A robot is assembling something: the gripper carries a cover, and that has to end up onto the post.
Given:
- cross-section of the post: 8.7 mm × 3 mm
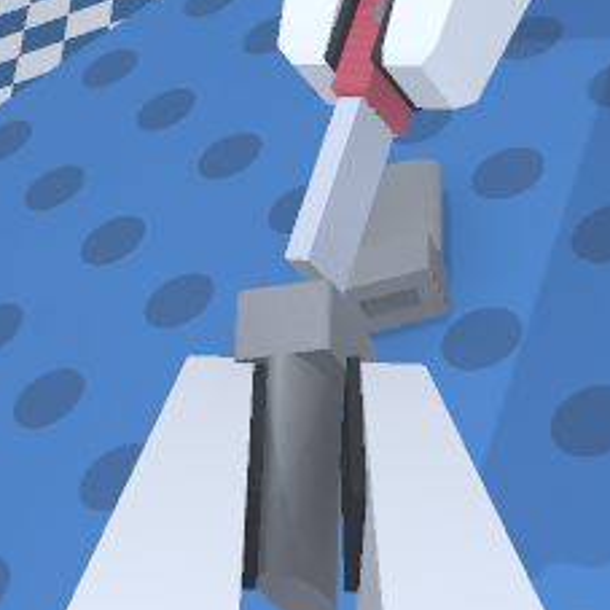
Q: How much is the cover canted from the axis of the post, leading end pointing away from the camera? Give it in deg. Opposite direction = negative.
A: +10
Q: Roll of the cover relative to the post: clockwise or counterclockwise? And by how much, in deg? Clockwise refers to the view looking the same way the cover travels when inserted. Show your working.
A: Across its leading end, its midline runs from (261, 323) to (354, 311)
Matched to the post, that would run from (264, 326) to (351, 307)
So it's rolled about 9° clockwise
Answer: 9° clockwise
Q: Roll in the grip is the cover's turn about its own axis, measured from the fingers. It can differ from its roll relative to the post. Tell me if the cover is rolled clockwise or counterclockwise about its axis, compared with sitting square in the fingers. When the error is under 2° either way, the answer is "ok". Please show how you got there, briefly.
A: Across its leading end, its midline runs from (261, 323) to (354, 311)
Square in the fingers, that would run from (258, 315) to (356, 319)
So it's rolled about 21° counterclockwise
Answer: counterclockwise
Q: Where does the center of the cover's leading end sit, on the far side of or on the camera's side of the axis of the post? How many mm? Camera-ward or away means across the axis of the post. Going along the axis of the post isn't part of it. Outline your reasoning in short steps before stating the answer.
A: Leading end at (307, 317), post at (314, 276)
Gap along the axis ≈ 5.3 mm
Pushed straight on, it lands at (322, 273)
Its miss has a component of 6.1 px towards the camera
Scale that way ≈ 3.02 px/mm
Offset = 6.1 / 3.02 = 2.0 mm
Answer: 2.0 mm to the camera's side
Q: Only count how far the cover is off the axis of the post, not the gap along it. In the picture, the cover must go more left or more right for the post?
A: More left
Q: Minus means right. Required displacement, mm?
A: 0.7 mm
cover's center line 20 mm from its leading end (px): (301, 493)
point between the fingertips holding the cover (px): (304, 399)
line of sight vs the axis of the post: 71°
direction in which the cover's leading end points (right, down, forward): [-0.01, -0.84, 0.54]
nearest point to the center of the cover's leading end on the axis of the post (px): (299, 320)
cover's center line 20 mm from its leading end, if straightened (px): (250, 493)
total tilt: 18°
